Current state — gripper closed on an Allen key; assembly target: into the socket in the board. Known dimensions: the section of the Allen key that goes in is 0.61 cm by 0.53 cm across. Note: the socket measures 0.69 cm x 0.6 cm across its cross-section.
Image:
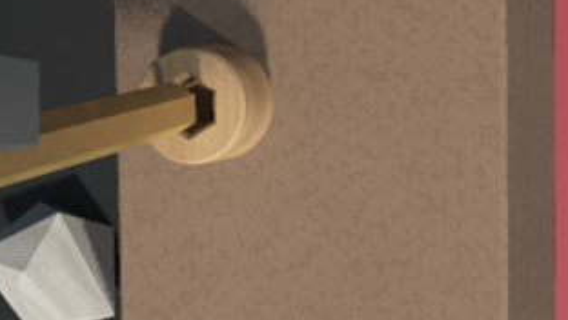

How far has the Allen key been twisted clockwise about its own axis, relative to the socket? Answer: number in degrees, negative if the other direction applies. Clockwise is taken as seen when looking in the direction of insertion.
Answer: 0
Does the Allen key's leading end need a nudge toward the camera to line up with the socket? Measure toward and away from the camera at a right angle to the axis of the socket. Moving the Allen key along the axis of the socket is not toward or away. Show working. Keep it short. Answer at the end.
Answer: Tip at [175, 107], socket at [188, 105]
Gap along the axis ≈ 1.9 mm
Pushed straight in, it lands at [182, 106]
Its miss has a component of 6.0 px away from the camera
Scale that way ≈ 8.0 px/mm
Offset = 6.0 / 8.0 = 0.8 mm
Answer: yes
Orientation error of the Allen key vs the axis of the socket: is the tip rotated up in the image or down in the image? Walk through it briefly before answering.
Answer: Tip at [175, 107]
30 mm back along its center line: [44, 143]
If it were straight, that would be at [43, 124]
The difference has a component of 18.6 px down in the image
At about 10.06 px/mm, that's 18.6 / 10.06 = 1.8 mm
Its back end leans asin(1.8 / 30) = 3° that way, so its tip points up in the image
Answer: up
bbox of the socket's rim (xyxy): [164, 77, 212, 133]
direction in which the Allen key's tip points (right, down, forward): [0.57, -0.13, 0.81]
